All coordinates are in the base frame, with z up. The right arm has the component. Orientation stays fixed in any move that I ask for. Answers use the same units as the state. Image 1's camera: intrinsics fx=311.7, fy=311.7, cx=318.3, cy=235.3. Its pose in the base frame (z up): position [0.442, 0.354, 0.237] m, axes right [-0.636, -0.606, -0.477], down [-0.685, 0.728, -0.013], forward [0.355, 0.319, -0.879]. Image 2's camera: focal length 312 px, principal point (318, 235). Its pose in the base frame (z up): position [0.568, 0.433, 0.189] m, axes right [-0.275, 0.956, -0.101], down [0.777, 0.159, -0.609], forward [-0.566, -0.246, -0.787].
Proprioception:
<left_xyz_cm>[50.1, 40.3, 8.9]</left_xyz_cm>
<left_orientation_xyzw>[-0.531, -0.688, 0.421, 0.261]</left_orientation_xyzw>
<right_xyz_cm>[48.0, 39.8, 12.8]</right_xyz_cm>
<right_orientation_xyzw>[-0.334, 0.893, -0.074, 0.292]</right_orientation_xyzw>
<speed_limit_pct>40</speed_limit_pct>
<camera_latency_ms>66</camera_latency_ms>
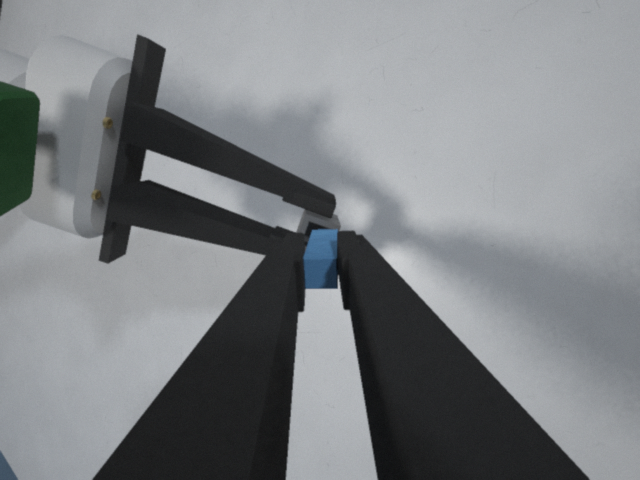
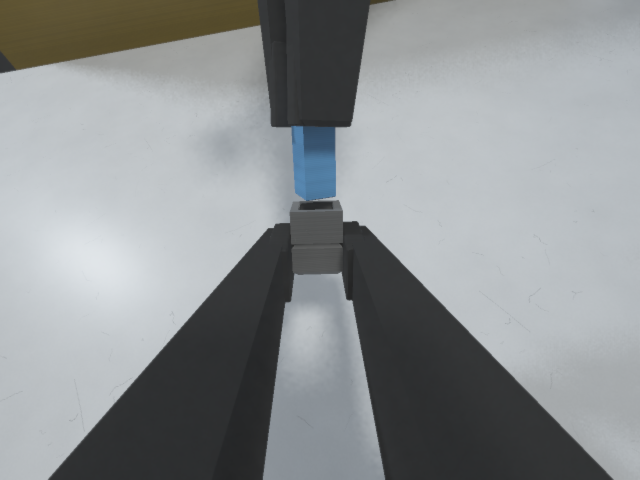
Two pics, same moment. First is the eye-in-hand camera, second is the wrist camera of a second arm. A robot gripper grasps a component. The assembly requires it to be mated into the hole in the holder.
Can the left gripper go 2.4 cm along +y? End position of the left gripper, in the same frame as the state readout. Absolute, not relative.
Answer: [50.1, 42.7, 8.9]
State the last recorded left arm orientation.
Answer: [-0.531, -0.688, 0.421, 0.261]
